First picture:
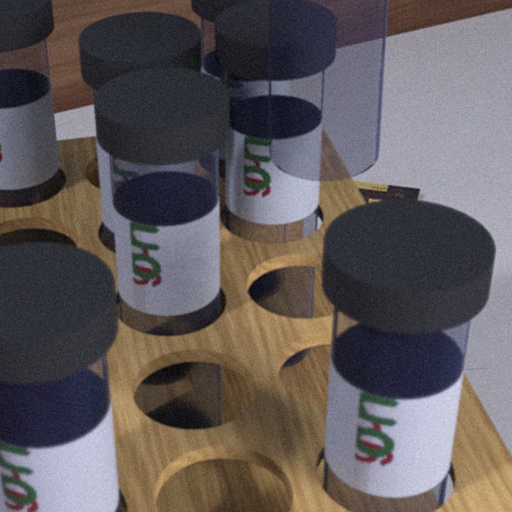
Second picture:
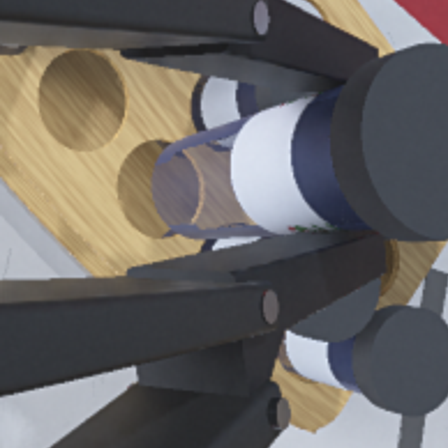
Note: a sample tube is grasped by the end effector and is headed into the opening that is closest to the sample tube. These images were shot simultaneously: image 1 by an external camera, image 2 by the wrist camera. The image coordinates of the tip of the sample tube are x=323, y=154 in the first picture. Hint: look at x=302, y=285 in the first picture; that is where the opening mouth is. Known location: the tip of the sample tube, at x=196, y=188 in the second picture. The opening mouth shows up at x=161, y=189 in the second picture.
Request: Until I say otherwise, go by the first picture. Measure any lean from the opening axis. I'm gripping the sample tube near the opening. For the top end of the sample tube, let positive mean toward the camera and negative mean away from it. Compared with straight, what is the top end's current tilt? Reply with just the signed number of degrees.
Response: 3

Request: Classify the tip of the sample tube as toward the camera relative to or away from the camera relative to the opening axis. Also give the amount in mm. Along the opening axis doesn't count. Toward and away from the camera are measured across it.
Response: Toward, 1.9 mm

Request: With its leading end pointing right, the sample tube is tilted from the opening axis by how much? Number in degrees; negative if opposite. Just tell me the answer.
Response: 1

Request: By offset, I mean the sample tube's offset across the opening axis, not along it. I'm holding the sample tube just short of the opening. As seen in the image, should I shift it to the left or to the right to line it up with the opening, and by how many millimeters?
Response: To the left, 4.1 mm

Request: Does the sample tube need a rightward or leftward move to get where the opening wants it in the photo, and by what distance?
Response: Leftward, 4.1 mm

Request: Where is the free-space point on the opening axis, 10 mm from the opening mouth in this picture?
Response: x=303, y=255

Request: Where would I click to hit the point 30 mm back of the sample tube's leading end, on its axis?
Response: x=326, y=48

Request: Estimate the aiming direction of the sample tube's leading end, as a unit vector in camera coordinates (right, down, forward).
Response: [0.08, 0.77, 0.63]

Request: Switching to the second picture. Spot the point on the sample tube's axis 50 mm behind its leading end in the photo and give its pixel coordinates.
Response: x=274, y=173

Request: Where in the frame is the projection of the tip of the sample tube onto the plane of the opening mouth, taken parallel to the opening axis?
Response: x=148, y=190

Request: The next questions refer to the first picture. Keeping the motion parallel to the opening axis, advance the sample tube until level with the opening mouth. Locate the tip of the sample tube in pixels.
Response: x=317, y=289
